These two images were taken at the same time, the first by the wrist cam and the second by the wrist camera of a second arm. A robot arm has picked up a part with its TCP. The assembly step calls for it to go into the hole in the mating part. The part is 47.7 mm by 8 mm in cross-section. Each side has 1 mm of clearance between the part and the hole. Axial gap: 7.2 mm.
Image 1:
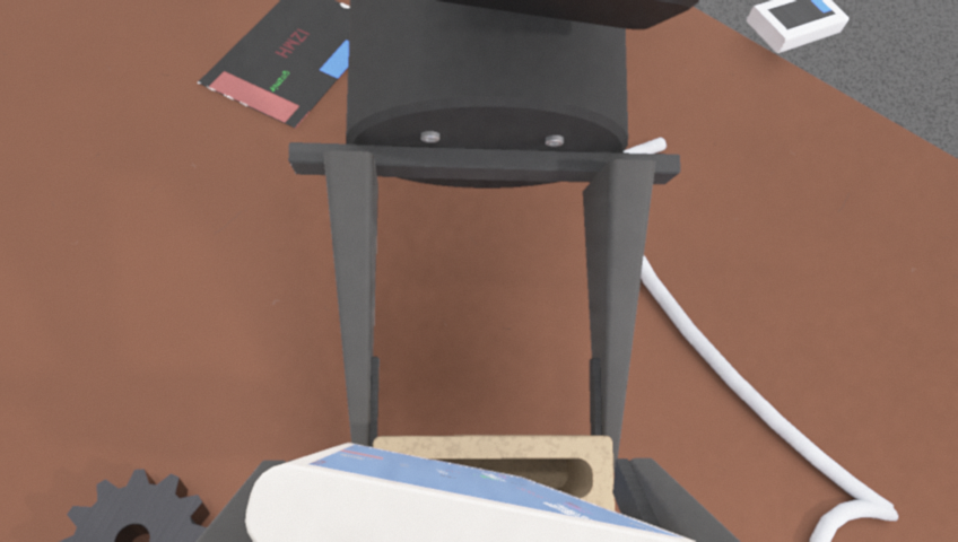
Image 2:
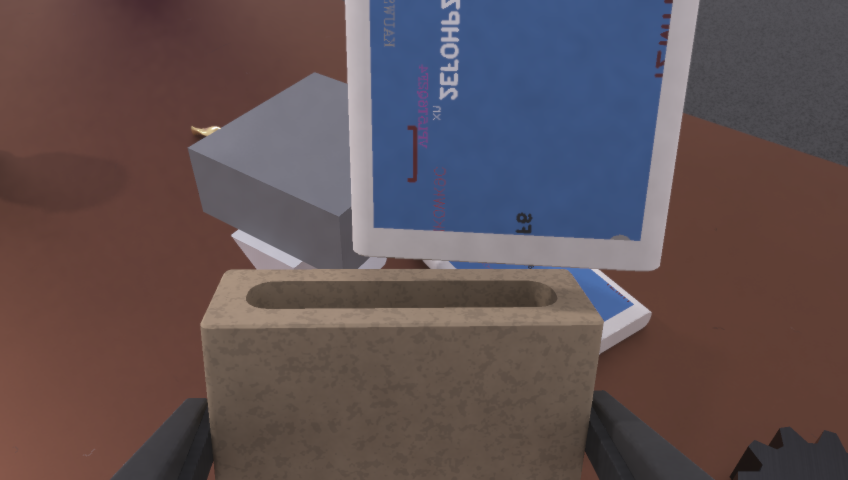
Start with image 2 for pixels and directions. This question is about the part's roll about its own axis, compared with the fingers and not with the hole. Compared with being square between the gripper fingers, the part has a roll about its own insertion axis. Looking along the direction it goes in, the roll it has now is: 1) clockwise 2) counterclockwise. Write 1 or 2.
1

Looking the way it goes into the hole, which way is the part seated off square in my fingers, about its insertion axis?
Clockwise

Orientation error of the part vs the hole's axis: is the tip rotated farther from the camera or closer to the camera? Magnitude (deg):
farther, 0.2 degrees

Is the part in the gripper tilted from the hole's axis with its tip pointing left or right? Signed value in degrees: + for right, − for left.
1.4

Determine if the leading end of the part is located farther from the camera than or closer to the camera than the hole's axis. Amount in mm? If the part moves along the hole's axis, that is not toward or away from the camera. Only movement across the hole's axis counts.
farther, 1 mm

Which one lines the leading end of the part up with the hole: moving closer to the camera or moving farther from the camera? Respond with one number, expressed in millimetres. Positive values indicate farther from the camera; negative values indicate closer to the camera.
-1

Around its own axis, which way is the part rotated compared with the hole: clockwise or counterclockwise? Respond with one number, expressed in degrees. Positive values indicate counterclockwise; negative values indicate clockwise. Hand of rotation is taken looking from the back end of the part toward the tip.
-11.4

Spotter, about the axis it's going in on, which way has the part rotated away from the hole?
Clockwise

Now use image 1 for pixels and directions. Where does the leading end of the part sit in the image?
(433, 477)

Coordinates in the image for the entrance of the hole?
(494, 478)

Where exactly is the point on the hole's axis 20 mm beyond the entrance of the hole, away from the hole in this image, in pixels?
(504, 484)

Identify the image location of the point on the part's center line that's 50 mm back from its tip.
(449, 495)

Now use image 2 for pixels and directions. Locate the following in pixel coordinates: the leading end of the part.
(502, 254)

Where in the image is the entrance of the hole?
(404, 293)

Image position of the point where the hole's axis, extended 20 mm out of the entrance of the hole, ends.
(407, 173)

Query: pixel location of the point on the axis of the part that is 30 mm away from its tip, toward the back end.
(513, 59)

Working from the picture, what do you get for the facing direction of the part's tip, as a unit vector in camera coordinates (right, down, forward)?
[-0.01, 0.93, 0.37]

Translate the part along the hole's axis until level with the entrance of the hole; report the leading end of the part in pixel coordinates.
(499, 295)

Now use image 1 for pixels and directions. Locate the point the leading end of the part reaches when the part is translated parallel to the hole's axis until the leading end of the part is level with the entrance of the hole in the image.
(432, 475)
